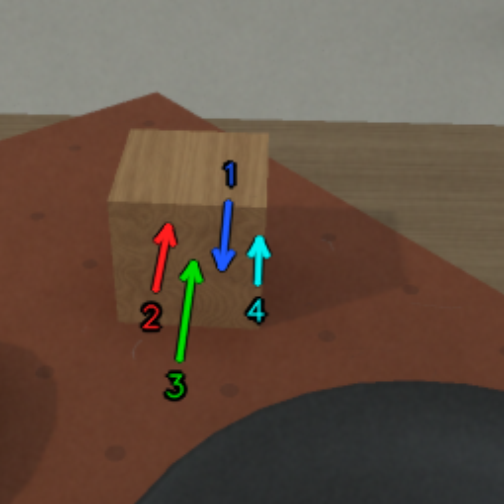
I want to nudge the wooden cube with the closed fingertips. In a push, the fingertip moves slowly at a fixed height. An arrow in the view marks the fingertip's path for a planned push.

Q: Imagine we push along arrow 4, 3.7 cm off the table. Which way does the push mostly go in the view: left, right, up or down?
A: up

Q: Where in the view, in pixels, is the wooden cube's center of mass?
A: (193, 227)

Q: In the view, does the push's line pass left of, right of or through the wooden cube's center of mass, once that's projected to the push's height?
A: Right of it

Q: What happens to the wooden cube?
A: It slides, and turns counterclockwise by about 20° (seen from above).
